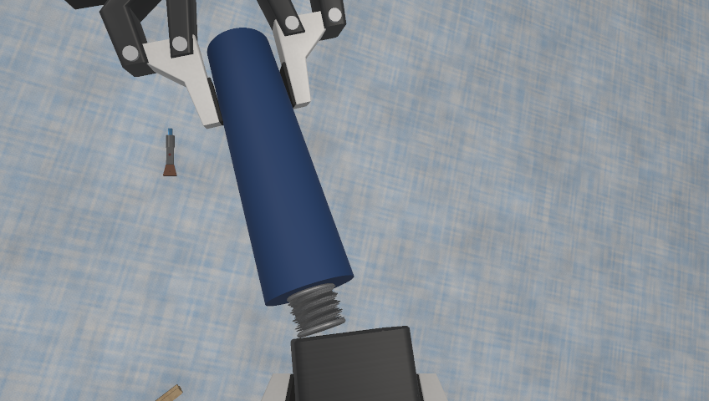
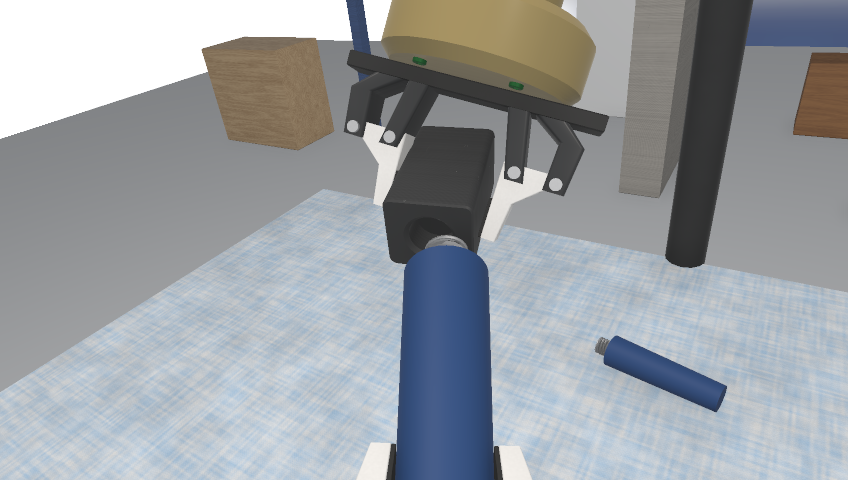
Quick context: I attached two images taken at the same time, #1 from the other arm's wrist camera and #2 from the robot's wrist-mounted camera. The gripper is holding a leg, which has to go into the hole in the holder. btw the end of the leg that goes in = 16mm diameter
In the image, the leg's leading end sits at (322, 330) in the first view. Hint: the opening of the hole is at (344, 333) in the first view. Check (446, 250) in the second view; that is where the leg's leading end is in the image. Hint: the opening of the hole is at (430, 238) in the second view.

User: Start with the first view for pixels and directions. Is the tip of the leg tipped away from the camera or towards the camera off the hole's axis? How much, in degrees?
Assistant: Towards, 3°
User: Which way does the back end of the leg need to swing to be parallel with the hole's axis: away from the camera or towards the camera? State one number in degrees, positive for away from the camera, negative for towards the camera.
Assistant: -3
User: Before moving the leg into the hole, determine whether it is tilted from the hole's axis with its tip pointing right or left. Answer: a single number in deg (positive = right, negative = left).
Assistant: 11
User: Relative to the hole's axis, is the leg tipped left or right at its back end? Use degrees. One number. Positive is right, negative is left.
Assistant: -11
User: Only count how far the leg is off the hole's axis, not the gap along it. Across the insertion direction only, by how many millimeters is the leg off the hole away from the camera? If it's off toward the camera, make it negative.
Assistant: +2.5 mm
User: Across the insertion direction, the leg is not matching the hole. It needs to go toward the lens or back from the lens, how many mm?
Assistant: Toward the lens, 2.5 mm.
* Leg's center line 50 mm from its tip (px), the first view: (278, 182)
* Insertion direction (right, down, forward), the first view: [0.12, 0.96, -0.27]
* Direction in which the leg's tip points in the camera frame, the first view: [0.31, 0.90, -0.29]
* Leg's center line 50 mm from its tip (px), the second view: (445, 371)
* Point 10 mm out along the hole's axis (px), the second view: (423, 256)
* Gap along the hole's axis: 1.6 mm
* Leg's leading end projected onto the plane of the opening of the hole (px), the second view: (447, 247)
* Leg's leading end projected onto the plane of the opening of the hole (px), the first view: (322, 335)
